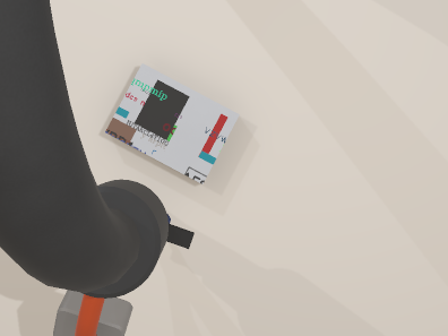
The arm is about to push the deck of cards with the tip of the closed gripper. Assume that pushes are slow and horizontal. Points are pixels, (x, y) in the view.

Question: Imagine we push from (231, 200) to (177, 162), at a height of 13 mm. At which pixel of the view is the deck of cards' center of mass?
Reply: (173, 123)

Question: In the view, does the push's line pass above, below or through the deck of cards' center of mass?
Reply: Below it

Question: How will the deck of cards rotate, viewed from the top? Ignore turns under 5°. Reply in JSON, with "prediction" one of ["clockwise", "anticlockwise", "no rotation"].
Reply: {"prediction": "clockwise"}
